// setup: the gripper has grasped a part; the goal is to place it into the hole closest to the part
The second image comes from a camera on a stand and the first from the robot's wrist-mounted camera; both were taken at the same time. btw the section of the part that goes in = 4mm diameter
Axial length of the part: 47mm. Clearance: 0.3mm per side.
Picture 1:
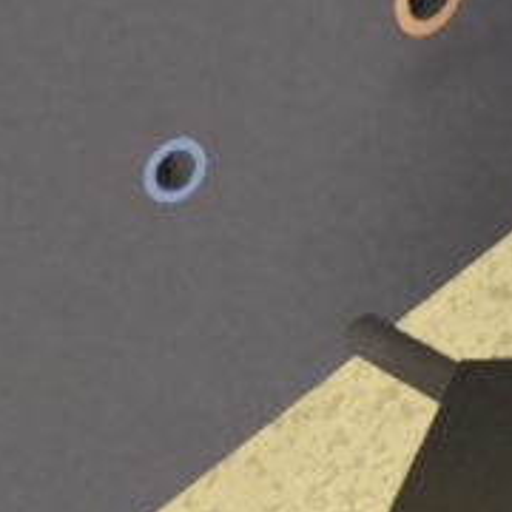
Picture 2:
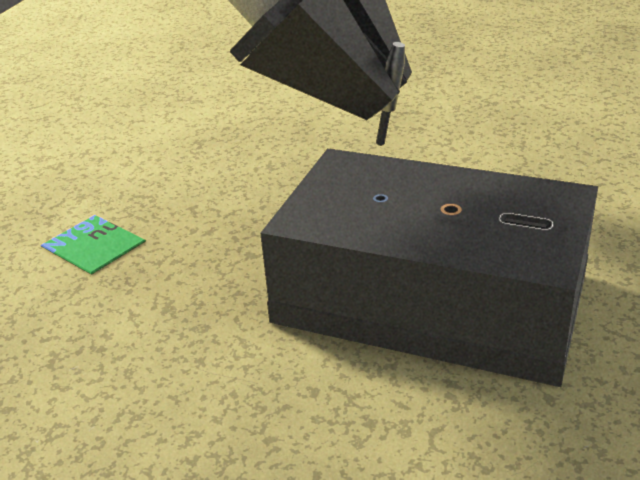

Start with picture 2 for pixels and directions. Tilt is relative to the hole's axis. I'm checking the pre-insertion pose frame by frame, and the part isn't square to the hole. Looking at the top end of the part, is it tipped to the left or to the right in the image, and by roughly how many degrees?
To the right, about 10°
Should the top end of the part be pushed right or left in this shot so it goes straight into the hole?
Left.
